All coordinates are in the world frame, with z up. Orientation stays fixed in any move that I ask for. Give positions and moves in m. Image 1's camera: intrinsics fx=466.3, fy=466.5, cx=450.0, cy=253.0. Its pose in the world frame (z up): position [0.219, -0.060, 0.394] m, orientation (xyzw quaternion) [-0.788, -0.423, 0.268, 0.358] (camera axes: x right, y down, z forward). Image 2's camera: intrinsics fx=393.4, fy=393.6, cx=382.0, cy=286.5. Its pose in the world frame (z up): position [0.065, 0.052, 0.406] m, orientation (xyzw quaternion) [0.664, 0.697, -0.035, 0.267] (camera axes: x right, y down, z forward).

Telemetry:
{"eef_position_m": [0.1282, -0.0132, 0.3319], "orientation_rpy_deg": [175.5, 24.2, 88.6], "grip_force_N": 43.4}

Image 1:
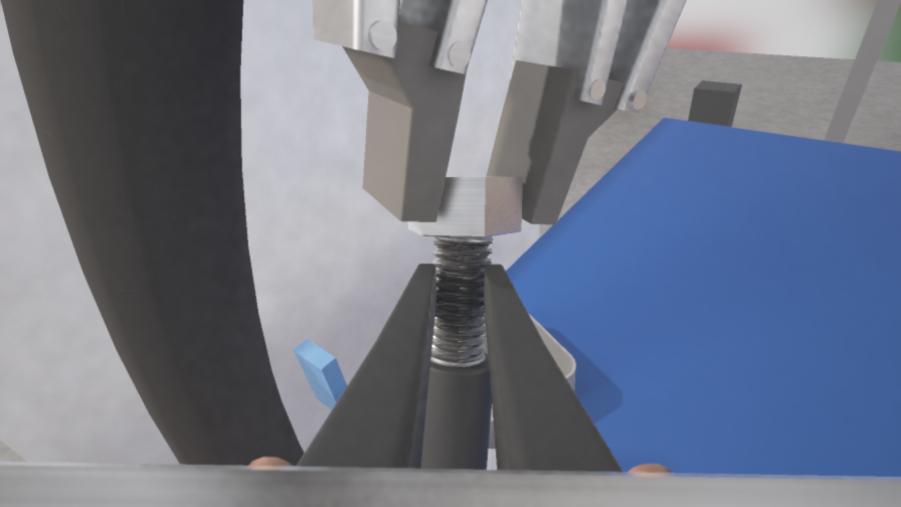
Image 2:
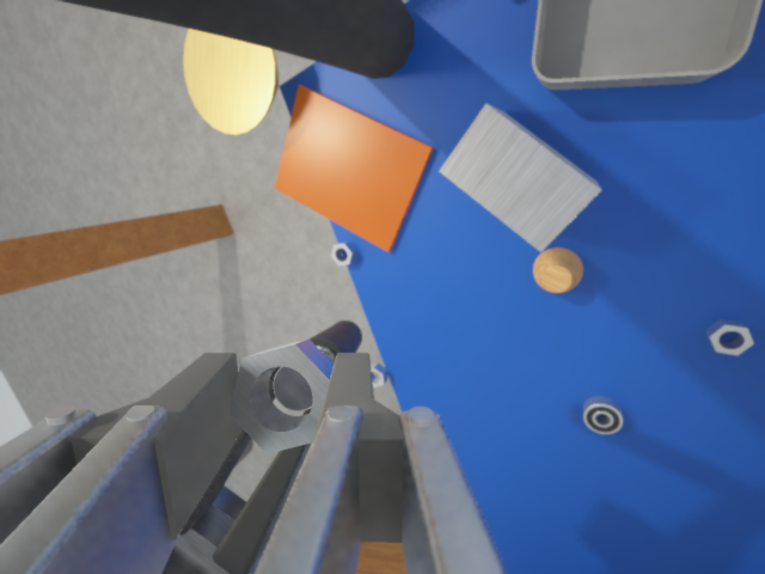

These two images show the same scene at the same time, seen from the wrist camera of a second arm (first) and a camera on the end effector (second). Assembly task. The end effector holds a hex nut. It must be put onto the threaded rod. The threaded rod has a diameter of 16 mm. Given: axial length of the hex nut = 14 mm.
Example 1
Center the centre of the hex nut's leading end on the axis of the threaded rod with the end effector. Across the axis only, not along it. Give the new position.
[0.1280, -0.0130, 0.3317]
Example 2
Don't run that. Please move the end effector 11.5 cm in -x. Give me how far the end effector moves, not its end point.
[-0.1150, 0.0000, 0.0000]
